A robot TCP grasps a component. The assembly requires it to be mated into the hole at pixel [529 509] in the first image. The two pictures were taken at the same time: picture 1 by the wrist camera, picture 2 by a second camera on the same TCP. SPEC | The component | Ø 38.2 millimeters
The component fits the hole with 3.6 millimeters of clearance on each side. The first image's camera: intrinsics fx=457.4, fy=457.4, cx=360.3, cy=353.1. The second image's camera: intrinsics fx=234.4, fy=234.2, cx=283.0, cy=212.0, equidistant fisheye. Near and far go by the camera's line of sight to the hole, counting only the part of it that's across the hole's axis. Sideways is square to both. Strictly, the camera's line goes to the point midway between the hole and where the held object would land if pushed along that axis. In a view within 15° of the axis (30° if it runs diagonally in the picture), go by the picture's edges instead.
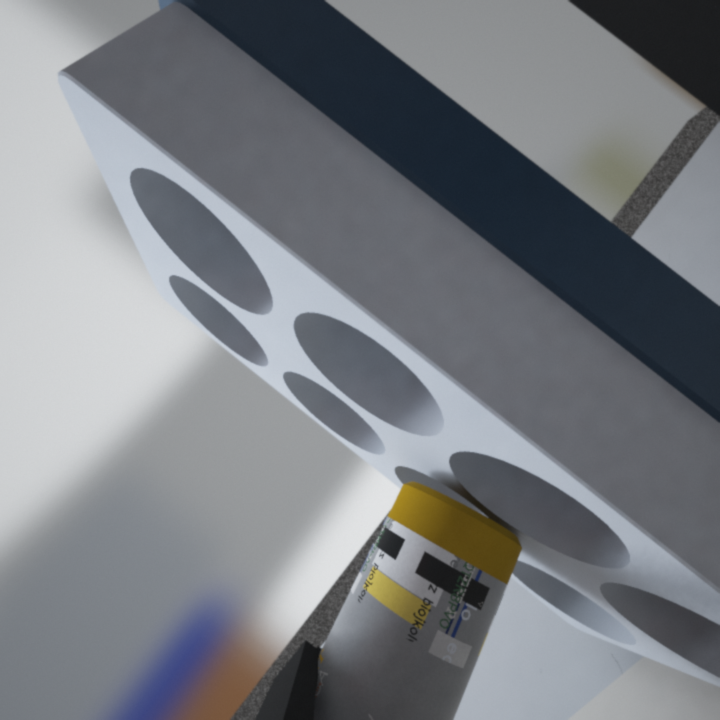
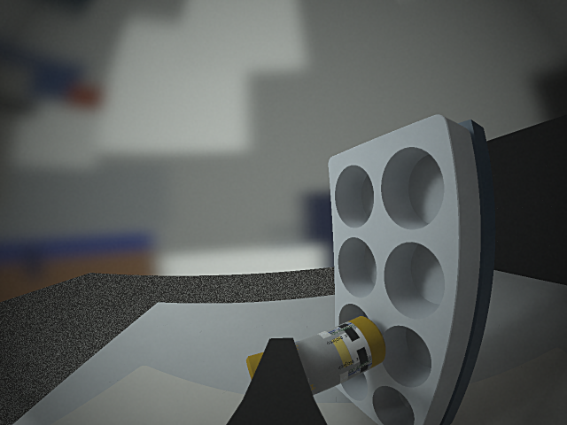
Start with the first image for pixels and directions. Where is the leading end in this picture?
(462, 509)
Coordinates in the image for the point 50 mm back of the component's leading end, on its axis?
(386, 678)
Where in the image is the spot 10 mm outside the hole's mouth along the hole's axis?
(510, 544)
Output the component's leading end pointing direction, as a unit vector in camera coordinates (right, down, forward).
[0.47, -0.84, 0.26]
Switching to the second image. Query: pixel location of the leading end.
(371, 339)
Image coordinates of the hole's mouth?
(403, 357)
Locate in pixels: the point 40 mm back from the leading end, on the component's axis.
(319, 362)
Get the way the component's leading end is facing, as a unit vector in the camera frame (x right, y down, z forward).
[0.94, -0.21, 0.26]
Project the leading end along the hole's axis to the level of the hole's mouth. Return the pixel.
(374, 337)
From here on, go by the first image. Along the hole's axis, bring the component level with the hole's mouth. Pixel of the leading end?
(468, 499)
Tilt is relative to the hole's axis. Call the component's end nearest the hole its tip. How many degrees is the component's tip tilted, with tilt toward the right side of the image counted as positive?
-6°
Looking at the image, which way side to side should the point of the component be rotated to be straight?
Right
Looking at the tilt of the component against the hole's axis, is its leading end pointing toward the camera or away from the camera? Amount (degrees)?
toward, 9°
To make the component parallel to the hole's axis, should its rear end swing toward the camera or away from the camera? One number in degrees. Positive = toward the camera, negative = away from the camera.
+9
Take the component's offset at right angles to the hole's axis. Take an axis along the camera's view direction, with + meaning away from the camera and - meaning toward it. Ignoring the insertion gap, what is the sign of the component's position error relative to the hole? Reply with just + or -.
+
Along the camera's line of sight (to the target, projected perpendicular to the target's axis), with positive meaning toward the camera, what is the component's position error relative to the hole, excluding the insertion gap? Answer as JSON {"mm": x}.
{"mm": -24.7}
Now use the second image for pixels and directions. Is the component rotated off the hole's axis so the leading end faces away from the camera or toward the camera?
toward
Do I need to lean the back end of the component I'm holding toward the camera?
Yes.
